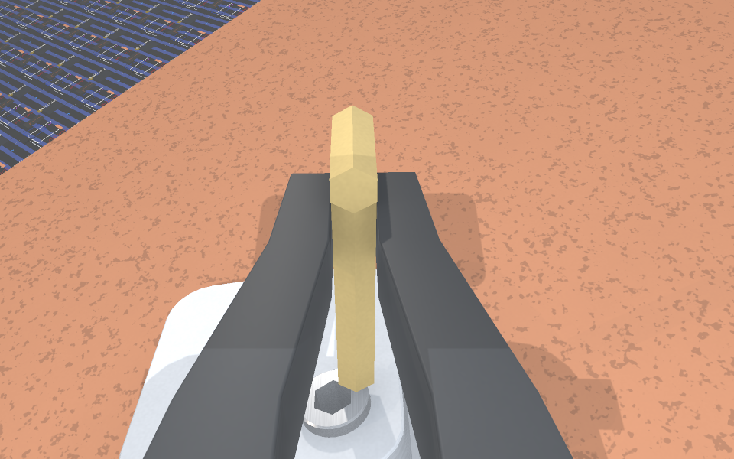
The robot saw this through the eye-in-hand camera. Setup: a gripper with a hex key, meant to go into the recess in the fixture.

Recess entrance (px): [332, 396]
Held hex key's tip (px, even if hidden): [356, 377]
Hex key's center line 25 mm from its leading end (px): [355, 294]
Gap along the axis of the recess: 1 mm
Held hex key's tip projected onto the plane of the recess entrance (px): [356, 379]
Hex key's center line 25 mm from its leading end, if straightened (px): [334, 294]
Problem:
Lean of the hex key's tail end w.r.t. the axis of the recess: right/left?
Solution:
Right
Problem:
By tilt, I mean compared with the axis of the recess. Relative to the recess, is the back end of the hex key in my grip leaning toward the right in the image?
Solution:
Yes
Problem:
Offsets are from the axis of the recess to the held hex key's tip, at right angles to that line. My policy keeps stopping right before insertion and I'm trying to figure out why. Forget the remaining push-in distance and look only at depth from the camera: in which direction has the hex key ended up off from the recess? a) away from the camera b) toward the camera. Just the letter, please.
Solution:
a
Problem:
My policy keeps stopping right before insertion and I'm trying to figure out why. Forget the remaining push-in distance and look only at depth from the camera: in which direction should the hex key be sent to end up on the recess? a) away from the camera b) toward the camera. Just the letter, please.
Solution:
b
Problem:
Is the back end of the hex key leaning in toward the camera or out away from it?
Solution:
toward
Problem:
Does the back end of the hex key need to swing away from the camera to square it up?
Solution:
Yes
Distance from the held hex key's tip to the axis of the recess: 7 mm
